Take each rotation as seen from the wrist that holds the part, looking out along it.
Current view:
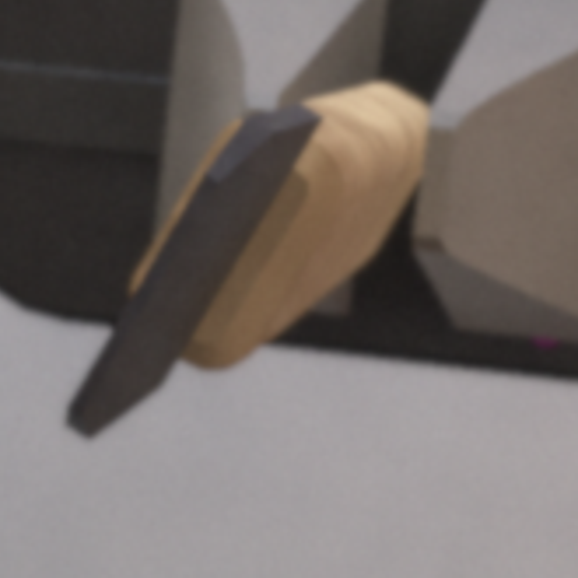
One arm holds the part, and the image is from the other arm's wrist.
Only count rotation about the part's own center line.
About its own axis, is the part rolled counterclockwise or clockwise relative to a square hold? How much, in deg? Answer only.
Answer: 25 degrees counterclockwise
